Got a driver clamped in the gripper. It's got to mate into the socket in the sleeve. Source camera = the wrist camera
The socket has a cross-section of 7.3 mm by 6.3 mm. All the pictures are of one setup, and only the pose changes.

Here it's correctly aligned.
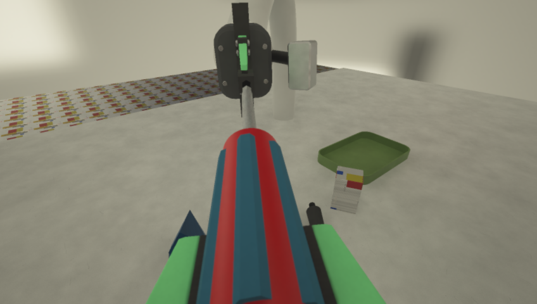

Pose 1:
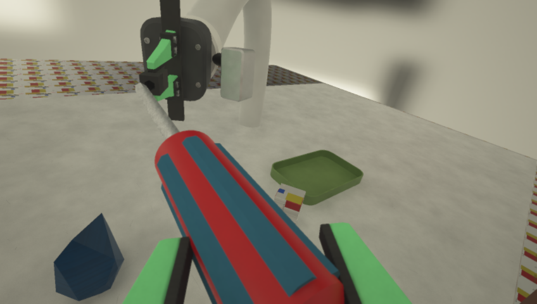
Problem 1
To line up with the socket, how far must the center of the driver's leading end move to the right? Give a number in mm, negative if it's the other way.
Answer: +1.1

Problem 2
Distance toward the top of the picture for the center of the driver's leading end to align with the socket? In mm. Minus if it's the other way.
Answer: -2.0
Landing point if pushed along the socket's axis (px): (147, 82)

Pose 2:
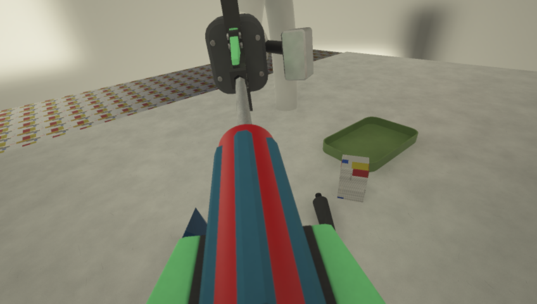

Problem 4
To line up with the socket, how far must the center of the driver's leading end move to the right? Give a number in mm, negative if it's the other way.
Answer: -1.1

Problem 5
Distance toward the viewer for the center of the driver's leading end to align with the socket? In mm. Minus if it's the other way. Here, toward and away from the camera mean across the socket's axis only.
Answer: -2.0
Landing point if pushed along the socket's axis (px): (240, 77)
